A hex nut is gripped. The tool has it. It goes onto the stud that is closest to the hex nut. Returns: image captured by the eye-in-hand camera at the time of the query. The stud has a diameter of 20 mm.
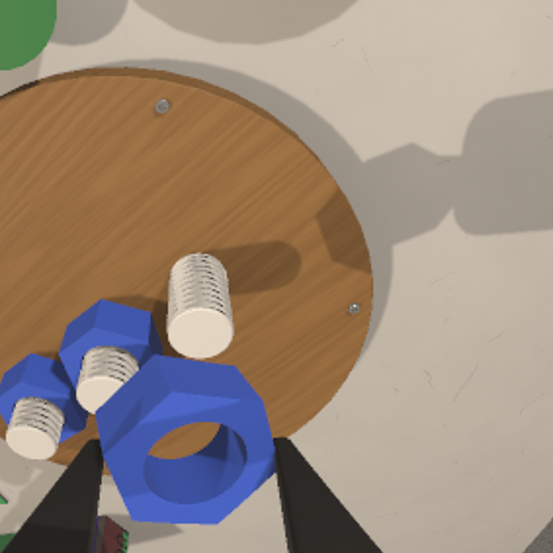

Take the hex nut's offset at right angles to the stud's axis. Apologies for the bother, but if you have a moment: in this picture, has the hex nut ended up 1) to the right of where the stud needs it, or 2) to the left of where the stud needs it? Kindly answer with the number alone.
2
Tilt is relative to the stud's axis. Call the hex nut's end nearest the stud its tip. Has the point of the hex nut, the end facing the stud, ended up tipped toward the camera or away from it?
Away from it
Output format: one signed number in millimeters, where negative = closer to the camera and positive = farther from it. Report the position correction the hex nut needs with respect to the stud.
7
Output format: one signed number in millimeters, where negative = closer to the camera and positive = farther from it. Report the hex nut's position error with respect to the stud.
-7
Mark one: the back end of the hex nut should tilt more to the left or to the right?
left
